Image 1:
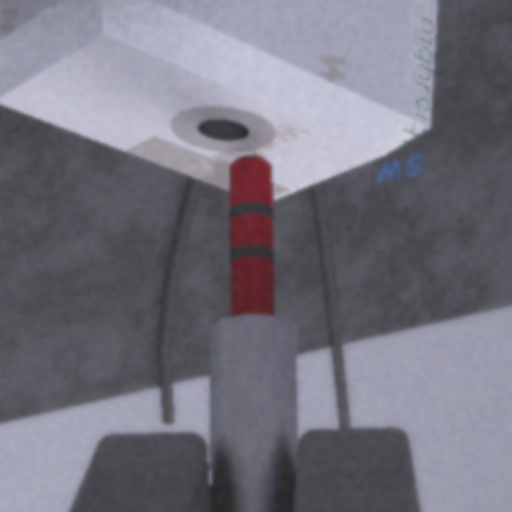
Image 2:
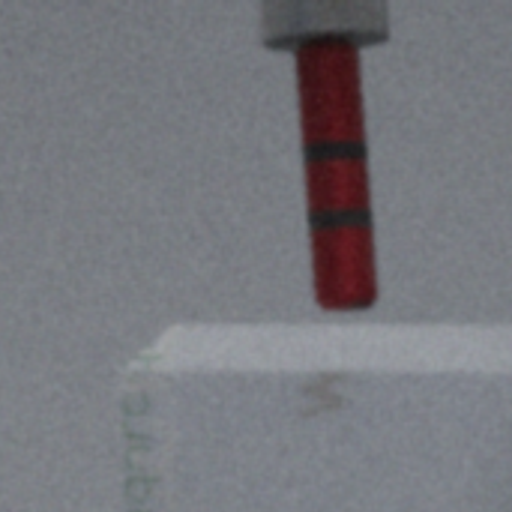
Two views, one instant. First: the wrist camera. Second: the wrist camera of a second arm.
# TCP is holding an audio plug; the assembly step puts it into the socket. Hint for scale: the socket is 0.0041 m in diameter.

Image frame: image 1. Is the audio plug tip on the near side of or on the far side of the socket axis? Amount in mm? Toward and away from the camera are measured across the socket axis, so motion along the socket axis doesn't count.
far side, 2.2 mm
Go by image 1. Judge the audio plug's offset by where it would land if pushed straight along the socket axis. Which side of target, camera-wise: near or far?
Far.
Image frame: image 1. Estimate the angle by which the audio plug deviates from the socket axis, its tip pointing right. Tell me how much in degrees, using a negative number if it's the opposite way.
-5.1
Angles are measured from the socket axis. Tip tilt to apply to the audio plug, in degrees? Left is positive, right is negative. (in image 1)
-5.1°
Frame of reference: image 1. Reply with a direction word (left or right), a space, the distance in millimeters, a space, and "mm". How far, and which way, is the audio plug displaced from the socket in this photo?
right 2.4 mm
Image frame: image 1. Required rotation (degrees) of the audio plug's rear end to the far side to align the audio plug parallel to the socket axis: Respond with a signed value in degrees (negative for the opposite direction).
0.6
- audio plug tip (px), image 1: (250, 160)
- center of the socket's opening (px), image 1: (223, 129)
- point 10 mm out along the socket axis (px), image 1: (212, 250)
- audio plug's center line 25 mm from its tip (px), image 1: (254, 466)
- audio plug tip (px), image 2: (347, 310)
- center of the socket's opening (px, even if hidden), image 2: (406, 335)
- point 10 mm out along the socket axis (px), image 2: (405, 146)
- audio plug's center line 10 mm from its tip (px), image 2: (332, 119)
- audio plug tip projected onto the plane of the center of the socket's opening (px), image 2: (347, 336)
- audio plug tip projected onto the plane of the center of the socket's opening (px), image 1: (252, 144)
